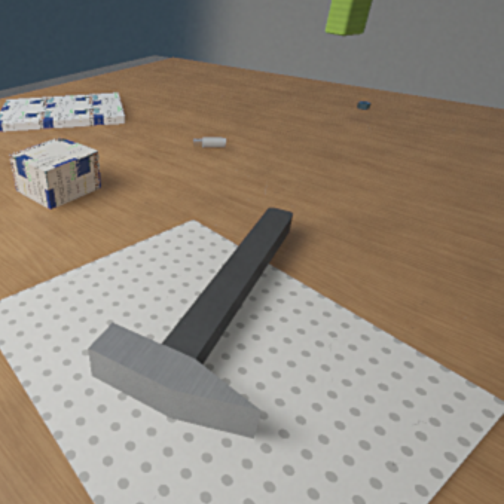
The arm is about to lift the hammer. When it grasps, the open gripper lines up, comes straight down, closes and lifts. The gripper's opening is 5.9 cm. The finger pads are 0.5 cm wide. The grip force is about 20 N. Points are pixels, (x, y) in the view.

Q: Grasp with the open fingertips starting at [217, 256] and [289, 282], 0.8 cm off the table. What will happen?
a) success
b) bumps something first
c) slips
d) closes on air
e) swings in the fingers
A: e
